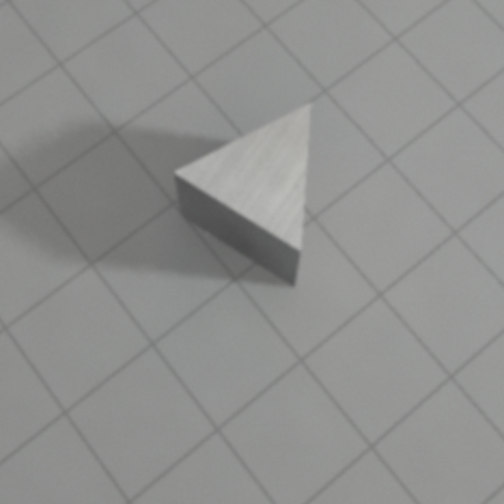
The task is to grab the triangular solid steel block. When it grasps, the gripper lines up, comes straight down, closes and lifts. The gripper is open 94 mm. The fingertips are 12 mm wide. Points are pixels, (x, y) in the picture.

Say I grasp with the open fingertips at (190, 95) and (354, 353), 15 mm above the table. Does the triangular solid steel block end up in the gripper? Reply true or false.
true
